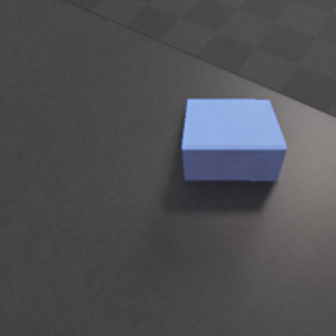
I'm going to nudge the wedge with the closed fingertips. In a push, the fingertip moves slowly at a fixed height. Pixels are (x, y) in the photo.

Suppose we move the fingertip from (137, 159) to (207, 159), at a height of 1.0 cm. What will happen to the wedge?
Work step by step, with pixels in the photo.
In the photo, it goes mostly right.
The center of mass is at (230, 138).
The push's line passes below the center of mass.
Pushing right, below the center of mass, turns it counterclockwise.
Answer: It slides, and turns counterclockwise by about 20° (seen from above).
